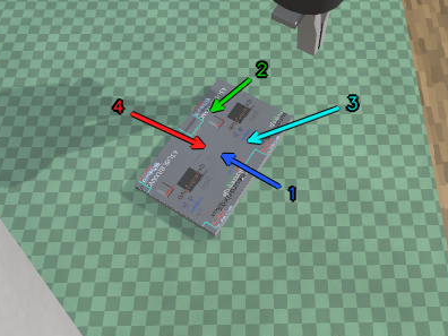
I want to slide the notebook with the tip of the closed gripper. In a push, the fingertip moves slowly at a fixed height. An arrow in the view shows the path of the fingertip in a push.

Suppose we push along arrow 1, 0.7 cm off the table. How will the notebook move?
It slides along with almost no turn.
